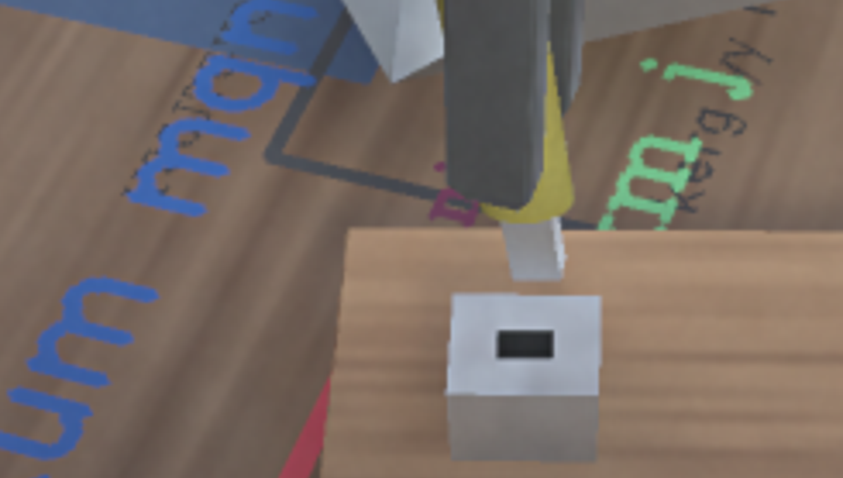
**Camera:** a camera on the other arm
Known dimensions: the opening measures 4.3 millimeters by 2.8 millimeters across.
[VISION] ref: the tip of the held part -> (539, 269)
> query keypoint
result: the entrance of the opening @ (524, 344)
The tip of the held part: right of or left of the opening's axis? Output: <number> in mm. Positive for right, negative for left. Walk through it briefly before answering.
Tip at (539, 269), opening at (524, 344)
Gap along the axis ≈ 8.6 mm
Pushed straight in, it lands at (539, 345)
Its miss has a component of 15.2 px right
Scale that way ≈ 12.56 px/mm
Offset = 15.2 / 12.56 = 1.2 mm
So: 1.2
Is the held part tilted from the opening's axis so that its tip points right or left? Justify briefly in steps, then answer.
Tip at (539, 269)
10 mm back along its center line: (521, 174)
If it were straight, that would be at (538, 171)
The difference has a component of 16.9 px left
At about 14.0 px/mm, that's 16.9 / 14.0 = 1.2 mm
Its top leans asin(1.2 / 10) = 7° that way, so its tip points right
So: Right
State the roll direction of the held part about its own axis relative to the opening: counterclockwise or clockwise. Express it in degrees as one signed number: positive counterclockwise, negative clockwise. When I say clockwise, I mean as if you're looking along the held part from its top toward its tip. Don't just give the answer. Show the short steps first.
Across its tip, its midline runs from (514, 269) to (563, 269)
Matched to the opening, that would run from (514, 271) to (564, 267)
So it's rolled about 6° clockwise
So: -6
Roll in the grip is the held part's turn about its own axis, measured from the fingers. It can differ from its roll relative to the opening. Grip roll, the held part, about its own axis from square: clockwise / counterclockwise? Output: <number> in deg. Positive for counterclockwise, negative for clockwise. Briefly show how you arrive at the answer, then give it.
Across its tip, its midline runs from (514, 269) to (563, 269)
Square in the fingers, that would run from (515, 266) to (563, 272)
So it's rolled about 8° counterclockwise
So: 8
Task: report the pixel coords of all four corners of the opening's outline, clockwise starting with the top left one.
(498, 330), (552, 331), (551, 357), (496, 357)
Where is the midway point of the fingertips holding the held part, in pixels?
(513, 152)
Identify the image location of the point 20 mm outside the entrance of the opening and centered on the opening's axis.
(521, 155)
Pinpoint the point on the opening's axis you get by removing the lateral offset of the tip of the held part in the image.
(523, 268)
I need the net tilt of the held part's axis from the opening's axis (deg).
7 degrees
